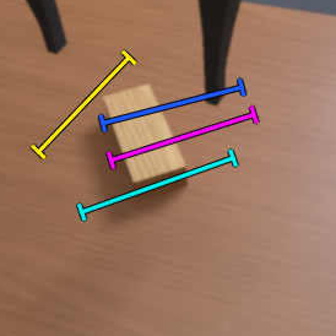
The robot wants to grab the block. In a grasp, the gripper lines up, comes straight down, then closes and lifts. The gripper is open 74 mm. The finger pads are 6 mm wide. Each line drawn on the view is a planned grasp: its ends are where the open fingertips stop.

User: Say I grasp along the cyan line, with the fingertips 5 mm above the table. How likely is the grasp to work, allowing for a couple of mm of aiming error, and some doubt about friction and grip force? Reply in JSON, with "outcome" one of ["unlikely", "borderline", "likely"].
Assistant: {"outcome": "likely"}
